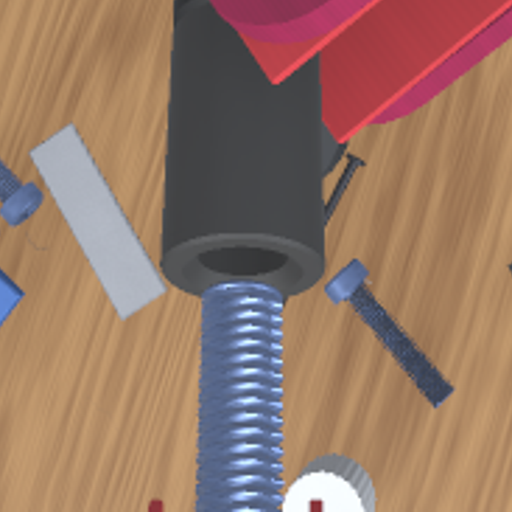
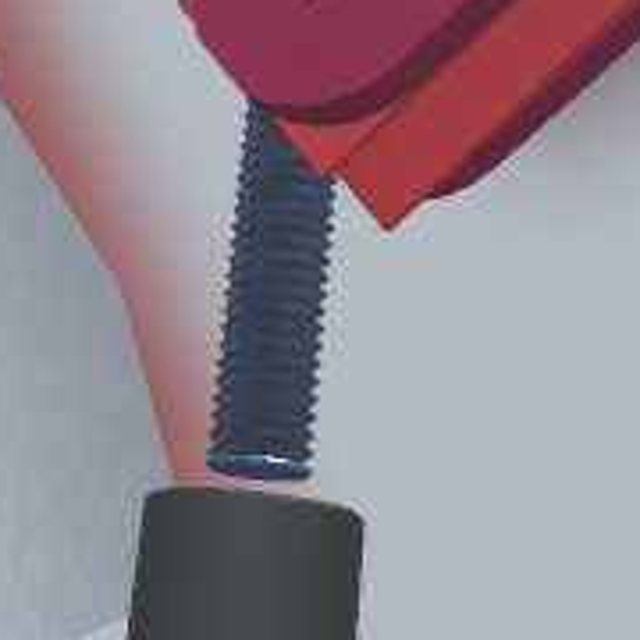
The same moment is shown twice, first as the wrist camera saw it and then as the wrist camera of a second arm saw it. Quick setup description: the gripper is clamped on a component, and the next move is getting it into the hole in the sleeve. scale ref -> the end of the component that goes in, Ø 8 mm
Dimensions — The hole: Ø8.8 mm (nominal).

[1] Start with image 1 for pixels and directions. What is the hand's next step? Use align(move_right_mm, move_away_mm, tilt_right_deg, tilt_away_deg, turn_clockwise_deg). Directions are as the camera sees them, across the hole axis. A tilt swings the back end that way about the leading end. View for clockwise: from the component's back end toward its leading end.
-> align(0.0, 0.0, 0, 0, 0)
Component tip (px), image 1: [242, 295]
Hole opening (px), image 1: [242, 272]
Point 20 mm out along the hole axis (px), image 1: [239, 497]
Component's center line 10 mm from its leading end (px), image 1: [240, 404]
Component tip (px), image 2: [258, 473]
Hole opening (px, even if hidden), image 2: [255, 505]
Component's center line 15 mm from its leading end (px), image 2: [278, 266]
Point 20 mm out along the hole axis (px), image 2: [282, 230]
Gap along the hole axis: 2.2 mm
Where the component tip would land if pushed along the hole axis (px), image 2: [255, 505]
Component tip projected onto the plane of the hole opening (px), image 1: [242, 272]
